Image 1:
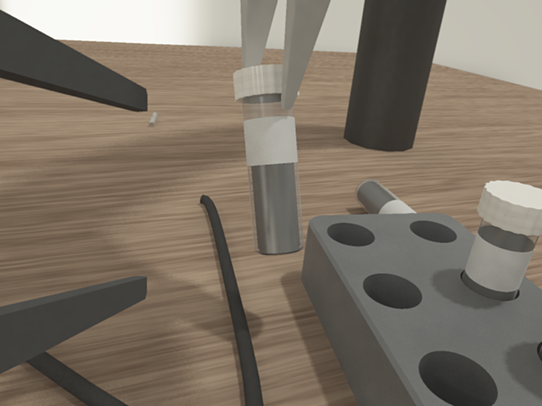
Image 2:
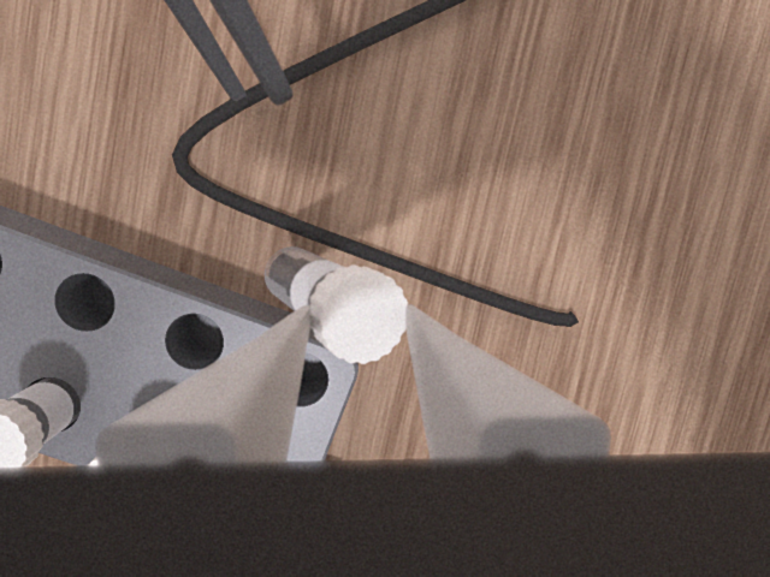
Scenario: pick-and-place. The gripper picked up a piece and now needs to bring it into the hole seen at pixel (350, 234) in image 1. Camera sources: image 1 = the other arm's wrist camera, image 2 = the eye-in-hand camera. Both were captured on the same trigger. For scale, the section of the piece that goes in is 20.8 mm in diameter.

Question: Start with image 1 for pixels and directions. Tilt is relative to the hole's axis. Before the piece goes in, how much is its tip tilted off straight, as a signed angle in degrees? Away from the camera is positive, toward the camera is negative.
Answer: -19°

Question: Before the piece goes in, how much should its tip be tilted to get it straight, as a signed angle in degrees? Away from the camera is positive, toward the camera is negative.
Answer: +19°

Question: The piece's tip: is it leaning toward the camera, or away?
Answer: toward

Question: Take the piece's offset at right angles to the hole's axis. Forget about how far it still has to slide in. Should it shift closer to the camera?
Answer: No

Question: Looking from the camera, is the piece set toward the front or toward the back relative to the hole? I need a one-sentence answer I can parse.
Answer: It is set toward the front.

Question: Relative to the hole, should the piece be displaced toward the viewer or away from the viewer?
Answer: Away from the viewer

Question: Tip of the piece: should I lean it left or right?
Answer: Left.

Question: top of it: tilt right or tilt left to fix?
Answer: right

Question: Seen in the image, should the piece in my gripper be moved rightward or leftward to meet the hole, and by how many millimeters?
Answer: Rightward, 30.1 mm

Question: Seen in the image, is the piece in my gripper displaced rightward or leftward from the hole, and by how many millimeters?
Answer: Leftward, 30.1 mm

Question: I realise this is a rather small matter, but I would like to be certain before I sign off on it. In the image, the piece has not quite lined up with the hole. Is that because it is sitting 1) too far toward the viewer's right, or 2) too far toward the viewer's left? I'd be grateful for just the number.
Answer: 2
